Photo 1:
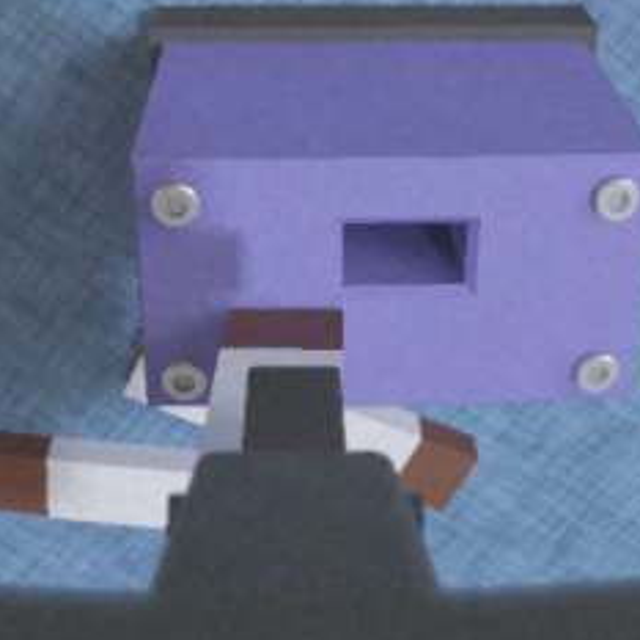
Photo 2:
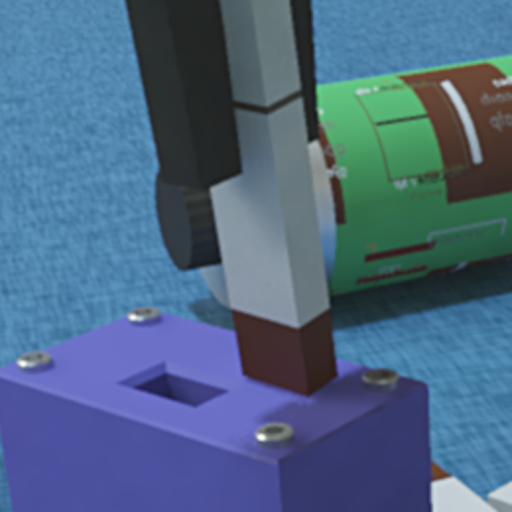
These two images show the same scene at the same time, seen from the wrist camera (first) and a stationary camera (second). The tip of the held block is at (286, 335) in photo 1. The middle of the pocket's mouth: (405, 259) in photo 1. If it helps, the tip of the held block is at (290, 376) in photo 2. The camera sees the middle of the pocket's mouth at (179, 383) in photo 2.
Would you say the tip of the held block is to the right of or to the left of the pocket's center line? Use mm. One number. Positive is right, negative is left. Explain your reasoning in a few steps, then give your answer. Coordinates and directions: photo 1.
Leading end at (286, 335), pocket at (405, 259)
Gap along the axis ≈ 0.9 mm
Pushed straight in, it lands at (286, 331)
Its miss has a component of 124.5 px left
Scale that way ≈ 7.81 px/mm
Offset = 124.5 / 7.81 = 15.9 mm
=> -15.9
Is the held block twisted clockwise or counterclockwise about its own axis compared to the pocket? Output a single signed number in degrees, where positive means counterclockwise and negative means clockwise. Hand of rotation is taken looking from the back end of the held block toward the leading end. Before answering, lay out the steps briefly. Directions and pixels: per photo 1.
Across its leading end, its midline runs from (230, 334) to (342, 335)
Matched to the pocket, that would run from (230, 334) to (342, 335)
So it's rolled about 0°
=> 0
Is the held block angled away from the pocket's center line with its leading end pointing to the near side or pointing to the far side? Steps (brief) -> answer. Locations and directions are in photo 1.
If it were straight, the held block would be seen about 32° from end-on
It's seen about 24° from end-on
Its back end leans 32 - 24 = 8° to the near side, so its leading end points to the far side
=> far side
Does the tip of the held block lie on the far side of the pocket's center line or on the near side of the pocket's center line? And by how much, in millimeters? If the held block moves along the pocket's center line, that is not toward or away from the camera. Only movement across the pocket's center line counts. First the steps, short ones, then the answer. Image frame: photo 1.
Photo 1: leading end at (286, 335), pocket at (405, 259)
Photo 2: leading end at (290, 376), pocket at (179, 383)
Let g be the gap along the axis, d the offset away from photo 1's camera, and s the offset to the right in photo 1
s ≈ -16.0 mm
In photo 1 it looks 7.1 mm out along the axis: 0.48 g + 0.87 d + 0.09 s = 7.1
In photo 2 it looks -0.6 mm out along the axis: 0.93 g + 0.28 d + 0.26 s = -0.6
Solving: g = 1.0 mm, d = 9.2 mm
=> far side, 9.2 mm
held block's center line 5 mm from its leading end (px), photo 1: (284, 351)
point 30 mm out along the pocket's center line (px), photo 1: (428, 393)
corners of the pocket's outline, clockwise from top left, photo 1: (342, 227), (469, 226), (465, 289), (342, 291)
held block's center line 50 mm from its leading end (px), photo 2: (246, 84)
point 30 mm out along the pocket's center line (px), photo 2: (161, 207)
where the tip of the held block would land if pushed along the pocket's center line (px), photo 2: (290, 381)
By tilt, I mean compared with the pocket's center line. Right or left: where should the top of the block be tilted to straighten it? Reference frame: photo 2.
right
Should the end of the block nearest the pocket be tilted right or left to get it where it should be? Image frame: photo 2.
left
